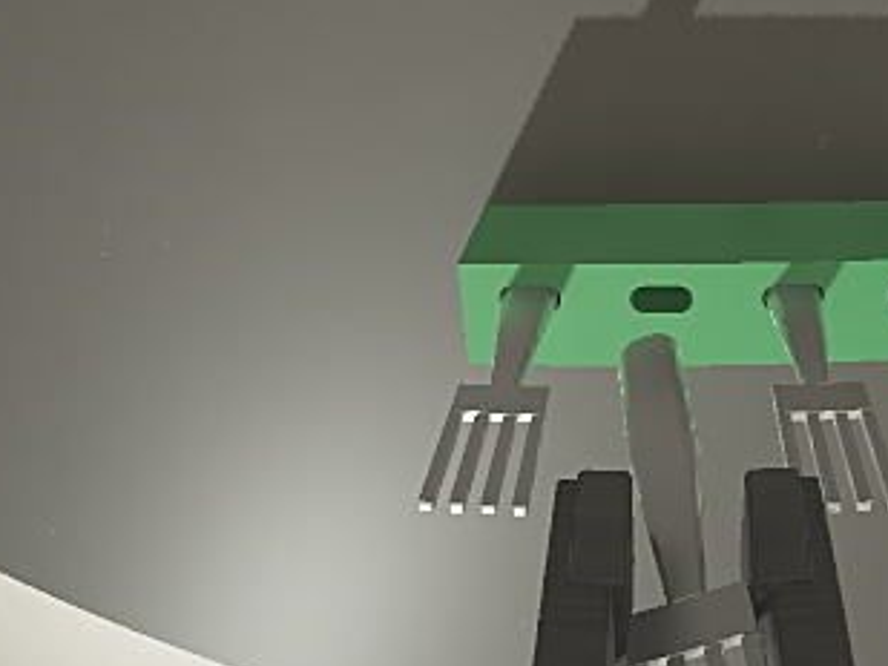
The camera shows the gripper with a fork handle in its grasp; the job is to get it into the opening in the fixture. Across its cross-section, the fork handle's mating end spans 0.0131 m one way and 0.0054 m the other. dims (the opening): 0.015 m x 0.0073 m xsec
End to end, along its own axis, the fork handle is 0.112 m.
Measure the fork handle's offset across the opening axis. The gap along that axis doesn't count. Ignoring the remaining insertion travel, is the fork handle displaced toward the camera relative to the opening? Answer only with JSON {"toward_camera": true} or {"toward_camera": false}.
{"toward_camera": true}
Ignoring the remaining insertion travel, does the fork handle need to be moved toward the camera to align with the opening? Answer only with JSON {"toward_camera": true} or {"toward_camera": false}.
{"toward_camera": false}
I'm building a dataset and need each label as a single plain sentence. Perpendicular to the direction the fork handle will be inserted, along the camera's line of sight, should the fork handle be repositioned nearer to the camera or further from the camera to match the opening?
It should be repositioned further from the camera.
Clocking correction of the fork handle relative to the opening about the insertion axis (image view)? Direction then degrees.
CW 19 deg
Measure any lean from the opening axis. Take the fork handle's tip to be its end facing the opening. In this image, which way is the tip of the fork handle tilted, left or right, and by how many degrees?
Left, 5 degrees
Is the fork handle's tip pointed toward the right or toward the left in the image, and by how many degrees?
Toward the left, 5°
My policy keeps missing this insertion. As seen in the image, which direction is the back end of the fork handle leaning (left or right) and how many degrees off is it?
Right, 5 degrees
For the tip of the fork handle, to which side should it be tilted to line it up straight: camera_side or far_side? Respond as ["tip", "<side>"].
["tip", "far_side"]
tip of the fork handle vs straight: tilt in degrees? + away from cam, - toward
-2°
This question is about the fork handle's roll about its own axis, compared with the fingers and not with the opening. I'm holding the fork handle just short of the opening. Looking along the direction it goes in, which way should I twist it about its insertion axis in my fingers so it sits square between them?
Clockwise
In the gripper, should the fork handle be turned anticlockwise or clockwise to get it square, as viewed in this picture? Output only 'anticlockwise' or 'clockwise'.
clockwise
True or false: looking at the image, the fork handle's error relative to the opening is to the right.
False
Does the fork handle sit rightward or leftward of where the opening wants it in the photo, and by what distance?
Leftward, 3.1 mm
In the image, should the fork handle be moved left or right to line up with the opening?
Right
